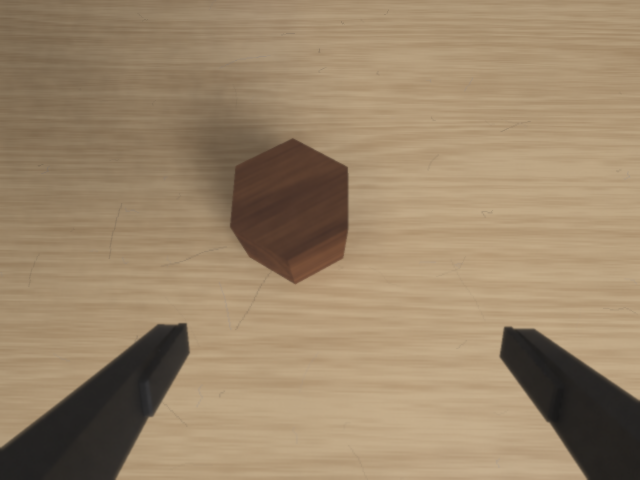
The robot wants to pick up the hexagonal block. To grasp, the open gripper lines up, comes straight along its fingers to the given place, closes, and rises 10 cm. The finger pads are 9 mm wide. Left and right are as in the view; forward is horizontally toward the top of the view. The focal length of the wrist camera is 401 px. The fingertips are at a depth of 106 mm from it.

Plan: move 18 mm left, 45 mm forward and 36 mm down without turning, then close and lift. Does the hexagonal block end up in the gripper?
Yes.

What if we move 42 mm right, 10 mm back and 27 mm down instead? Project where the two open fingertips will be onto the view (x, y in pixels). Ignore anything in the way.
(342, 378) and (601, 381)

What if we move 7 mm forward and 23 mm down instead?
(213, 322) and (467, 325)
